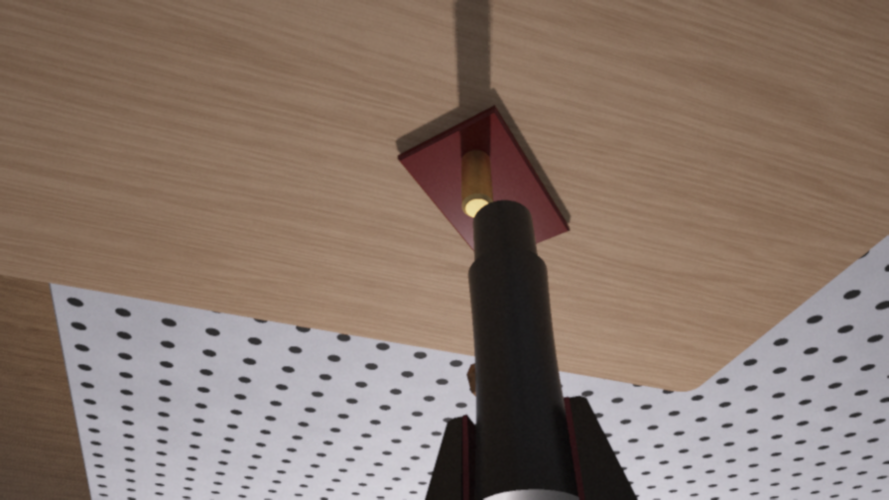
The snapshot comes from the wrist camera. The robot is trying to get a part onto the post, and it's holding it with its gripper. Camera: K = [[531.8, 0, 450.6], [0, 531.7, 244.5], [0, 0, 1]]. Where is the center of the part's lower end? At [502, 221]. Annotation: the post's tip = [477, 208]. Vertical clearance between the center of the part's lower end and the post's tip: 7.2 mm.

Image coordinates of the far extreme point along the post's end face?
[478, 217]

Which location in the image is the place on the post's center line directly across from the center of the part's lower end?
[478, 222]

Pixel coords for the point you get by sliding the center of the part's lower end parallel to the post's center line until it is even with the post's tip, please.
[501, 207]

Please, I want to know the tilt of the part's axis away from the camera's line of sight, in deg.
44 degrees

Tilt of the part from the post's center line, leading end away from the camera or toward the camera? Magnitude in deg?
Toward, 1 degree

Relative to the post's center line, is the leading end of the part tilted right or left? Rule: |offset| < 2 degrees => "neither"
neither

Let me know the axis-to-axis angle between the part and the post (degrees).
1 degree
